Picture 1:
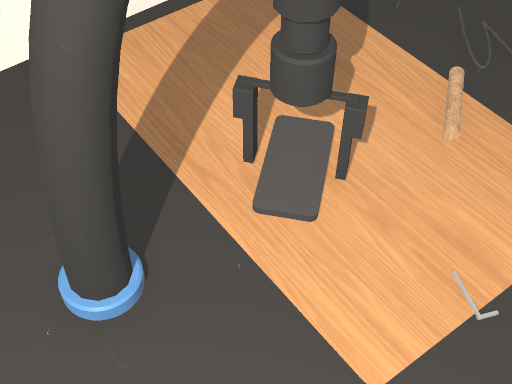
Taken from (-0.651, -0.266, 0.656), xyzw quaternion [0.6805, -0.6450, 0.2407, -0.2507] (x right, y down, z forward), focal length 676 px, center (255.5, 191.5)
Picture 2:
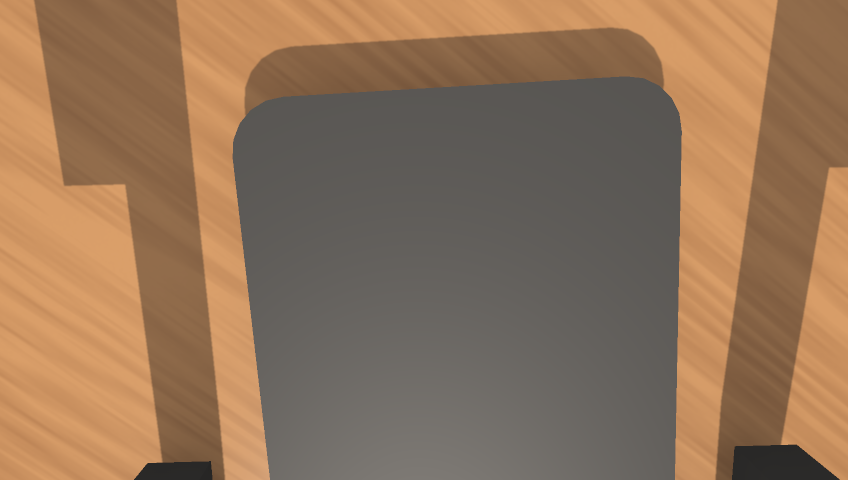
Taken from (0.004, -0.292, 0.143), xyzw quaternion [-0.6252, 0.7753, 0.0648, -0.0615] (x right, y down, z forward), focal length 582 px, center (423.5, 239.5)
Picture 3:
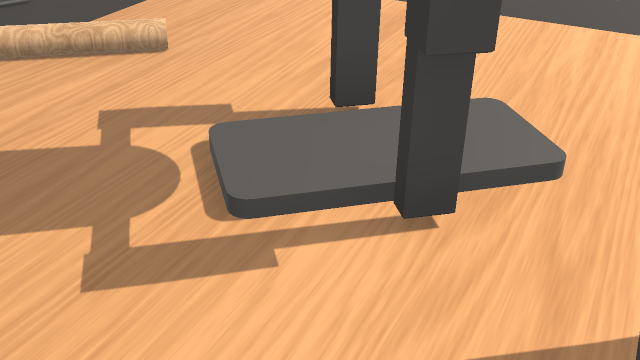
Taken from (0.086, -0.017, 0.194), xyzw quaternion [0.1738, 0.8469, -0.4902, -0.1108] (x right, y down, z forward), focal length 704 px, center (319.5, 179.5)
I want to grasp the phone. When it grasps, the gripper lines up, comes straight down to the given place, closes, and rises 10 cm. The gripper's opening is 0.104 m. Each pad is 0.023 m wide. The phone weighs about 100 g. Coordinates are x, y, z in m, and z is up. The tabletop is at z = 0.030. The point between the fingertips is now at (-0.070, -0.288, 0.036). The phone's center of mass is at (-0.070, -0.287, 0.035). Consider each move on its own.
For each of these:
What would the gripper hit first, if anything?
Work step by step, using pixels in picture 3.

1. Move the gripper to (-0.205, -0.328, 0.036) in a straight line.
Path of the gripper's tip: (382, 148) to (547, 82)
Height above the table: 0.006 m to 0.006 m
After 0.028 m, a finger hits the phone at (438, 176).
Answer: The phone

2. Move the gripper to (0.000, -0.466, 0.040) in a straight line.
Path of the gripper's tip: (382, 148) to (159, 45)
Height above the table: 0.006 m to 0.010 m
After 0.015 m, a finger hits the phone at (368, 184).
Answer: The phone
